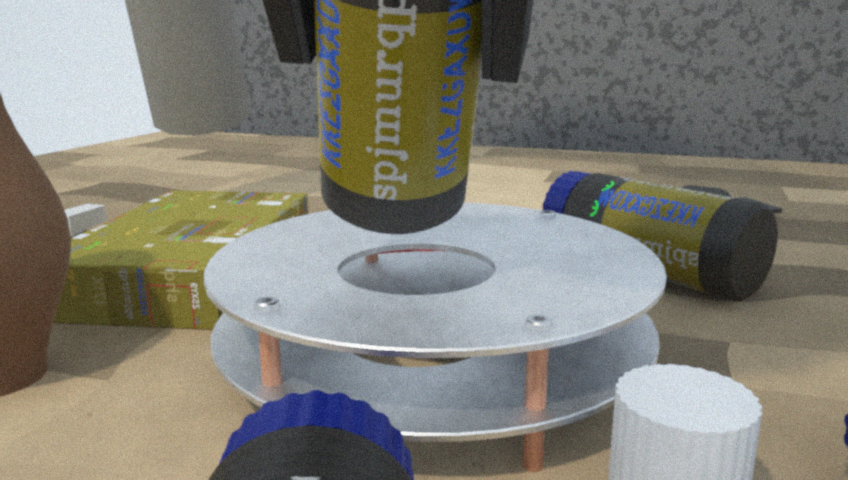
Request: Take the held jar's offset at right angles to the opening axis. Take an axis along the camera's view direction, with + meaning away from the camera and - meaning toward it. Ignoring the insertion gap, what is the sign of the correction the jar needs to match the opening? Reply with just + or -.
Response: +
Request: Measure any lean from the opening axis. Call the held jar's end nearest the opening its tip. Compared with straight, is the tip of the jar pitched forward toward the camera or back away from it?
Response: The tip is pitched back away from the camera.
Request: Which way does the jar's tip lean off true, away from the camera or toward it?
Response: Away
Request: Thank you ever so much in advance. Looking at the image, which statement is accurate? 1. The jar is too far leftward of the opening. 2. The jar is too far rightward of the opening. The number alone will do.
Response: 1
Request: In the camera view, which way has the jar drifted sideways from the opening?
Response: To the left
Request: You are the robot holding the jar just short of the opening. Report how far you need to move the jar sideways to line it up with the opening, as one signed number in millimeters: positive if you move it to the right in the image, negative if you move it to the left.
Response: +6.3 mm
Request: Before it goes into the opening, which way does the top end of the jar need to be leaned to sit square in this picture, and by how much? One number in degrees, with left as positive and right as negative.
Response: 3°
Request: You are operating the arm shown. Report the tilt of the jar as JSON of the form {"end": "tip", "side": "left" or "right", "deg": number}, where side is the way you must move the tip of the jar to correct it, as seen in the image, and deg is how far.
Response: {"end": "tip", "side": "right", "deg": 3}
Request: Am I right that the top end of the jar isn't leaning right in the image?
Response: No
